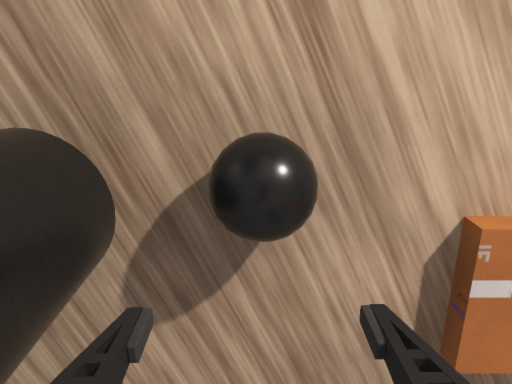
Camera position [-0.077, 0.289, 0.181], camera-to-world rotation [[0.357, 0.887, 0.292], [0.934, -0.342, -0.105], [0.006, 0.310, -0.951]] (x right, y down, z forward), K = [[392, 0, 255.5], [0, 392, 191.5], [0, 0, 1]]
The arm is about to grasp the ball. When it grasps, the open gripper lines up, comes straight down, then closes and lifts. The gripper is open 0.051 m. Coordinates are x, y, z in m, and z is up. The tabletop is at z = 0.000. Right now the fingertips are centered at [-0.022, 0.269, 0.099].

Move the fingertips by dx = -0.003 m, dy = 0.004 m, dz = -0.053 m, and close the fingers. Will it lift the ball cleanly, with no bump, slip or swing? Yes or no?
No
